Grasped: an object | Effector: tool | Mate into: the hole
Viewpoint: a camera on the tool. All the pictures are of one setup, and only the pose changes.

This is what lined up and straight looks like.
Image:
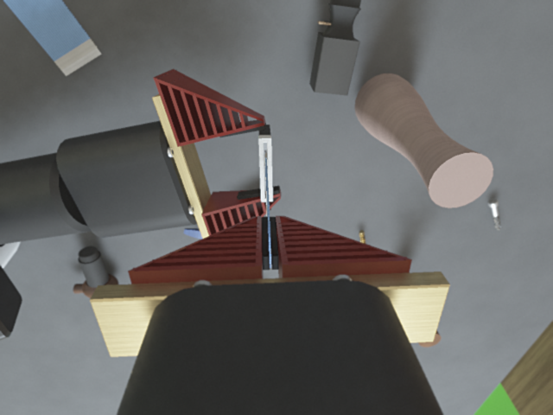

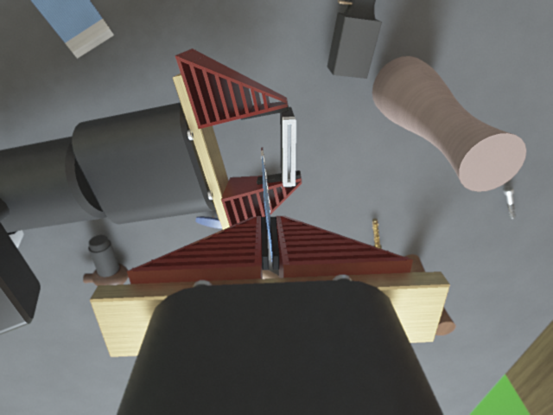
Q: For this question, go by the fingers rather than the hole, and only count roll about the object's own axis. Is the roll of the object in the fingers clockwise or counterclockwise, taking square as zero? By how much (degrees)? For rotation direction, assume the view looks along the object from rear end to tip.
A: counterclockwise, 5°
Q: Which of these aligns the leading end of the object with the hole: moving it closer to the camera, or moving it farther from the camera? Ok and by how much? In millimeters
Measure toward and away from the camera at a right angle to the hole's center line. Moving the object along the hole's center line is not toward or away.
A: closer, 5.7 mm
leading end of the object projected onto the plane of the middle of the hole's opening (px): (265, 168)

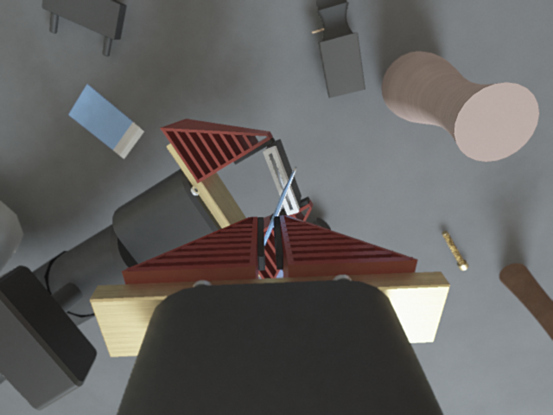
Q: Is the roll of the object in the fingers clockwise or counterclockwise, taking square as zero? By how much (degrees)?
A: clockwise, 21°
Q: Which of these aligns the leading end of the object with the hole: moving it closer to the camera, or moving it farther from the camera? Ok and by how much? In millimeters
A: closer, 4.0 mm
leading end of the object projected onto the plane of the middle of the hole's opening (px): (285, 192)

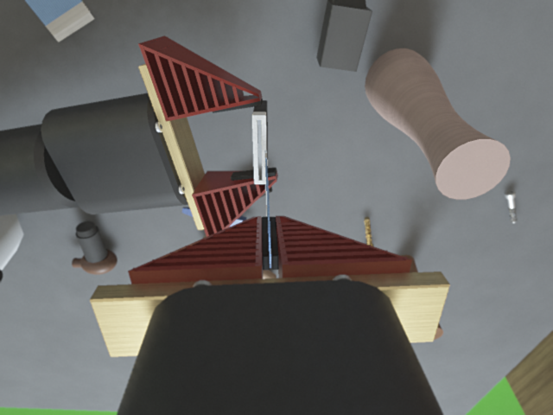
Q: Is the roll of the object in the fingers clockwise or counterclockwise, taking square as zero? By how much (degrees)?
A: 0°
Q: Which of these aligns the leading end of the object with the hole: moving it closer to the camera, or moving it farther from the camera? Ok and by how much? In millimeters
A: closer, 12.7 mm
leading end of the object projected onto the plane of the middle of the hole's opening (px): (266, 176)

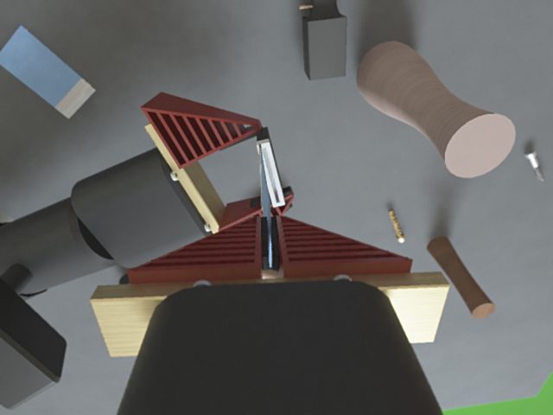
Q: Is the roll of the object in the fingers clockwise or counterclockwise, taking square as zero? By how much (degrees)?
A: 0°
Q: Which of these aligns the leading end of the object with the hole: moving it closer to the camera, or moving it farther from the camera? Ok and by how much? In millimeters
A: farther, 3.7 mm
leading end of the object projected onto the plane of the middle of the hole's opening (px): (260, 170)

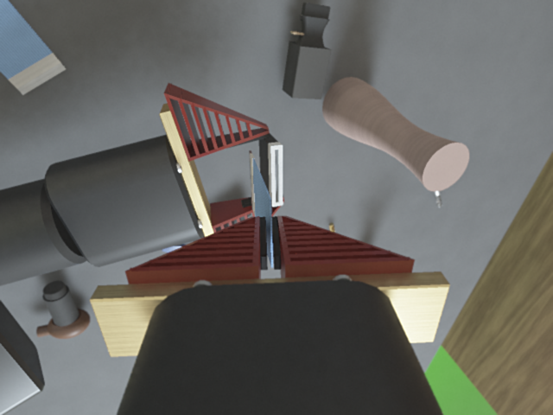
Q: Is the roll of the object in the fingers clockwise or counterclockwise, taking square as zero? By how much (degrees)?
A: 0°
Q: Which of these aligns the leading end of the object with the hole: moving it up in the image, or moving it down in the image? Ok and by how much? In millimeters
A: down, 5.5 mm
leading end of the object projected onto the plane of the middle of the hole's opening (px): (246, 171)

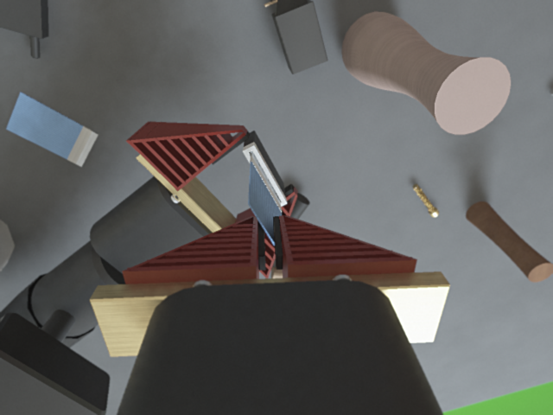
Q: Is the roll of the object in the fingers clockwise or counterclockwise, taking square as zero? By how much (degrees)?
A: counterclockwise, 26°
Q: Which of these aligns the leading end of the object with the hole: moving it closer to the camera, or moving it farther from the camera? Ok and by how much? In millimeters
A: closer, 0.2 mm
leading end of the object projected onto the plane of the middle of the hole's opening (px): (266, 178)

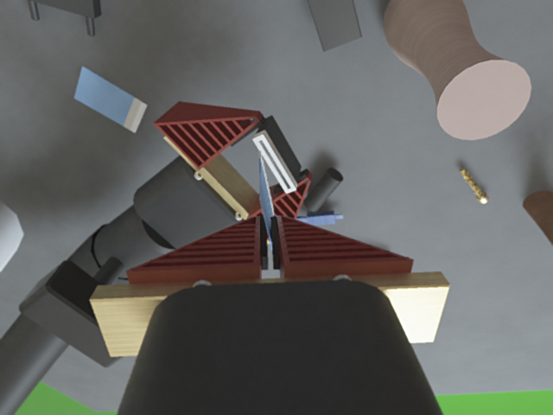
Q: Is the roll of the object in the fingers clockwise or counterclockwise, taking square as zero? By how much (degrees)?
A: counterclockwise, 10°
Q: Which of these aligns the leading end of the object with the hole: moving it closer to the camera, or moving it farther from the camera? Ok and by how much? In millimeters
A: closer, 2.3 mm
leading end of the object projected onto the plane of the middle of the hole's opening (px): (270, 167)
